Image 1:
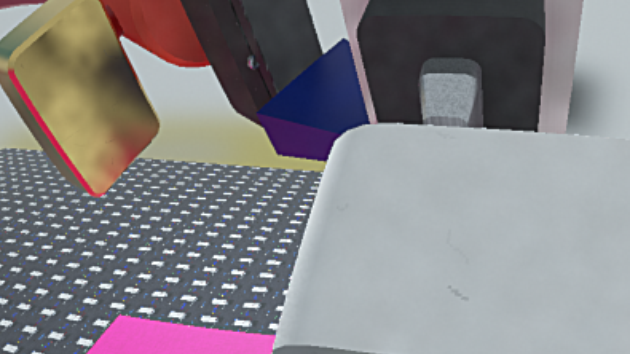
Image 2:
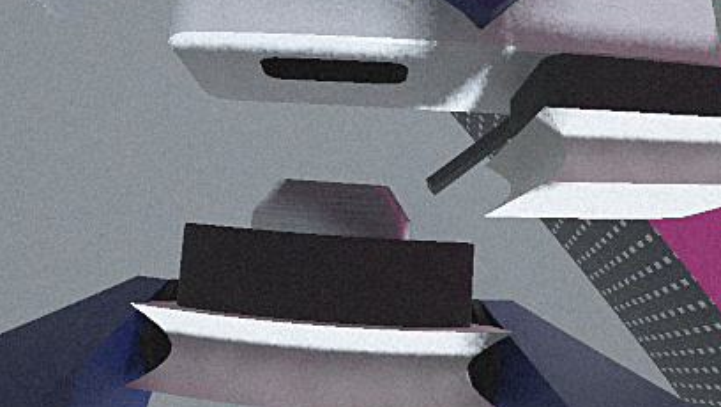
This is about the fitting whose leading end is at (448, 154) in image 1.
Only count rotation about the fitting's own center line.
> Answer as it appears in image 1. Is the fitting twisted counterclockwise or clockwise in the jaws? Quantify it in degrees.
2° clockwise

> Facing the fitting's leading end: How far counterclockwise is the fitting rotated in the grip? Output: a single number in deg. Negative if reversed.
-2

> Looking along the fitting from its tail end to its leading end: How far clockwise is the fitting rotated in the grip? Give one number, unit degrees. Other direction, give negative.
-2

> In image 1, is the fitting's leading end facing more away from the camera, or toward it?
Toward
